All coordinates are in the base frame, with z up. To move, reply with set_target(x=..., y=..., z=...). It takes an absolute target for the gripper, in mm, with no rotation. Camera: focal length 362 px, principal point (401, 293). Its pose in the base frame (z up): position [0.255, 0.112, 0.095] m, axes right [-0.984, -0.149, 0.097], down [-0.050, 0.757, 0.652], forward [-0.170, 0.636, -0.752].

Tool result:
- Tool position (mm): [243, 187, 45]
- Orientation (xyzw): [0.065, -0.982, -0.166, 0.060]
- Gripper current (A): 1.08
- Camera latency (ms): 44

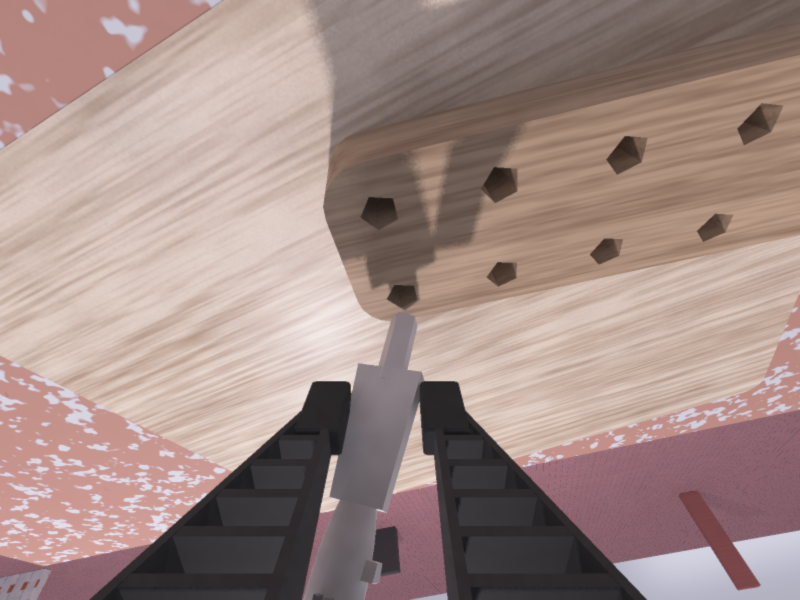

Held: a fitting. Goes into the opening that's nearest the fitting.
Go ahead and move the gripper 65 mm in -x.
set_target(x=178, y=187, z=45)
